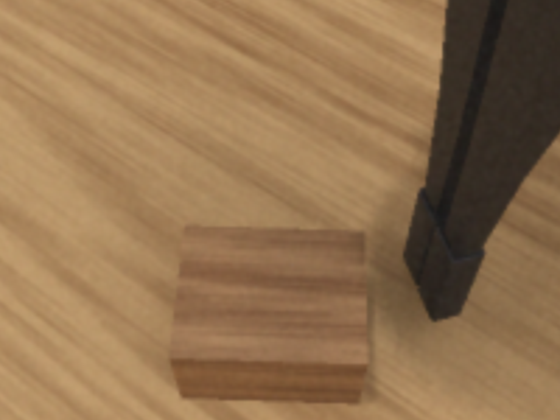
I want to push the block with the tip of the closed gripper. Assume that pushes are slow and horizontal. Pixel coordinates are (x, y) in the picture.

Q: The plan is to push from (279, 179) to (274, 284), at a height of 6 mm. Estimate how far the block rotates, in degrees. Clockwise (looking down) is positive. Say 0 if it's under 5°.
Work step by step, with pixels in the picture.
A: In the picture, it goes mostly down.
The center of mass is at (272, 315). Projected to the push's height, it's at (272, 326).
The push's line passes through the center of mass.
Pushing down, through the center of mass, slides it with almost no turn.
Answer: 0
